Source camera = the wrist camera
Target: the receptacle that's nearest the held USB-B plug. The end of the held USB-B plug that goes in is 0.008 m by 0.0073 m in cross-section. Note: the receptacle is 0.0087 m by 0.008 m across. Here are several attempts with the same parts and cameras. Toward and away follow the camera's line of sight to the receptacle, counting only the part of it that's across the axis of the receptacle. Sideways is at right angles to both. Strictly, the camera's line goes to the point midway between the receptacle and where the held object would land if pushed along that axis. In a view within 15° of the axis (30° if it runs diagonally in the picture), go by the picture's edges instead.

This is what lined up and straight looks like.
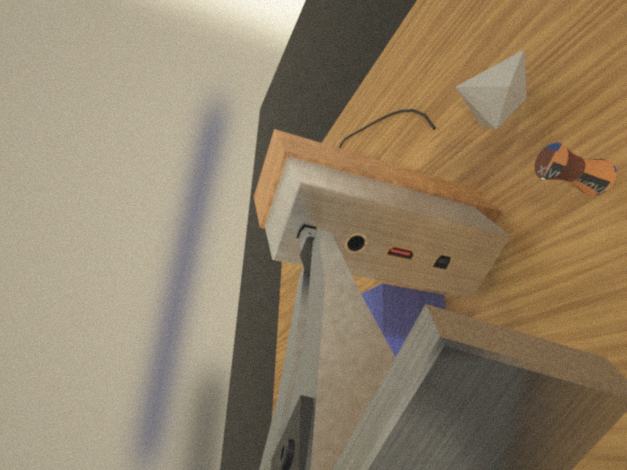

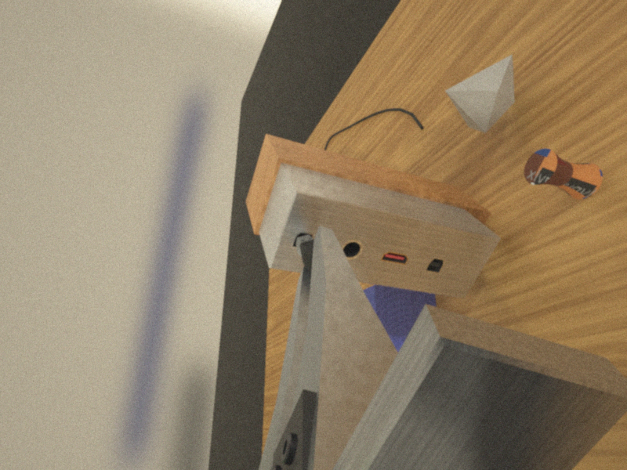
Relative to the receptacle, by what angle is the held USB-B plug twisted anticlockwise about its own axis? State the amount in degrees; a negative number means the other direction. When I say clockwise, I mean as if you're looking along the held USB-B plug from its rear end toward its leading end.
26
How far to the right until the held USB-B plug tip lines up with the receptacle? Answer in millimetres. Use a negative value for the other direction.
0
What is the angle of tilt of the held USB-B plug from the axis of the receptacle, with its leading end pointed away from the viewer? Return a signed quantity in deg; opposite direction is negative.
11
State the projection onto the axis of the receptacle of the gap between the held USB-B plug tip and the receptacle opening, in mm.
2 mm

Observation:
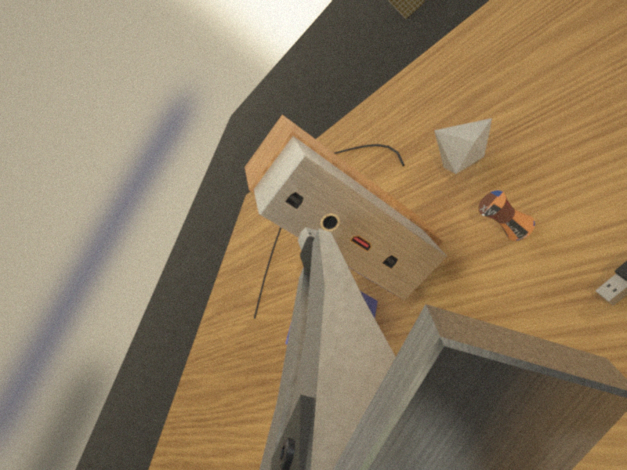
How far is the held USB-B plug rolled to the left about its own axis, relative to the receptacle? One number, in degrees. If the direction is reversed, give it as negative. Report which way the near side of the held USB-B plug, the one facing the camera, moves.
18
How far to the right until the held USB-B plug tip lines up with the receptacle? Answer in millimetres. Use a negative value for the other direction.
1
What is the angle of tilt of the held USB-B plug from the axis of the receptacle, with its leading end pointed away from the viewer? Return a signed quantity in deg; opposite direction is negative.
0
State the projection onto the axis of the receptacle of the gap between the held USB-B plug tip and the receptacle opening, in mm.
42 mm

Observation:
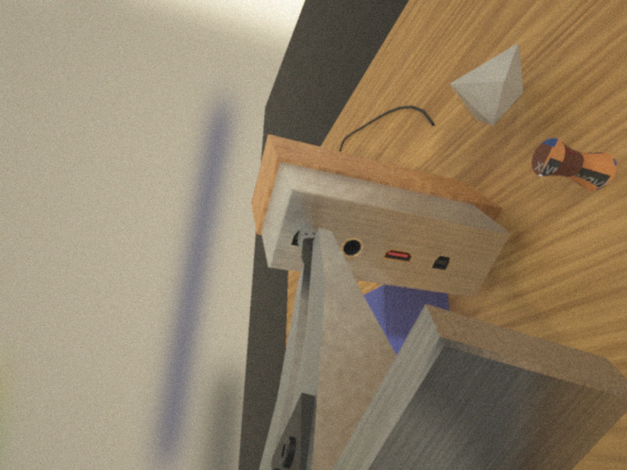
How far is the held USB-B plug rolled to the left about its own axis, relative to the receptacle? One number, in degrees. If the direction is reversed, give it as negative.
12
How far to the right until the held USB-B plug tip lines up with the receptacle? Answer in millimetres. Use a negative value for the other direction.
-3
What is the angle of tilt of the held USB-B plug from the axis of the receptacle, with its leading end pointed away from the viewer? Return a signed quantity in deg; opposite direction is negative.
-1
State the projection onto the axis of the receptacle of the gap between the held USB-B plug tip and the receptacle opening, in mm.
0 mm

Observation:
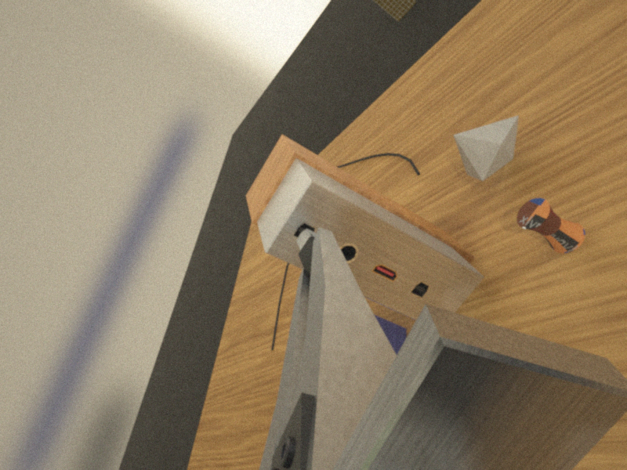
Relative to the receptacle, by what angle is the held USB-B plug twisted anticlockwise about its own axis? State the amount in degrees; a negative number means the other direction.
0
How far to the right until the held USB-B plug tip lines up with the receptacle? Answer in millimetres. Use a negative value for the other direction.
0
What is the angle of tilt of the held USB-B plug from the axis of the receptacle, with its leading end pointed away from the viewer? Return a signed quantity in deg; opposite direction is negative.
0
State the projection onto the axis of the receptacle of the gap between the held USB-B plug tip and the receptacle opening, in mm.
5 mm
